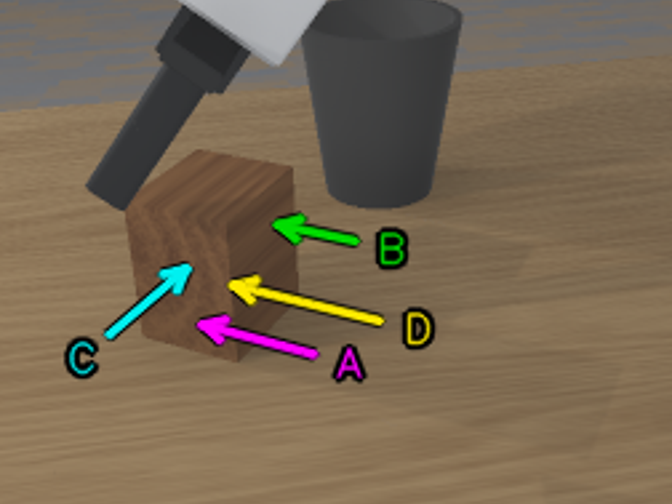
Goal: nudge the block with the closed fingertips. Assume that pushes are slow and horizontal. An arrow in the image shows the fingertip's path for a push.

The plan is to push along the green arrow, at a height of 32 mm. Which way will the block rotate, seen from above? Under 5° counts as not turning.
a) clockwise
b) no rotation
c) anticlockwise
c
